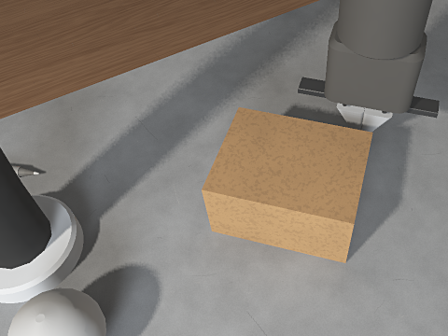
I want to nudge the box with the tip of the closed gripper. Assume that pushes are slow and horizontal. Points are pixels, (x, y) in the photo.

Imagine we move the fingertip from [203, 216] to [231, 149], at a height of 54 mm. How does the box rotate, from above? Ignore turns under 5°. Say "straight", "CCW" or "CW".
CW
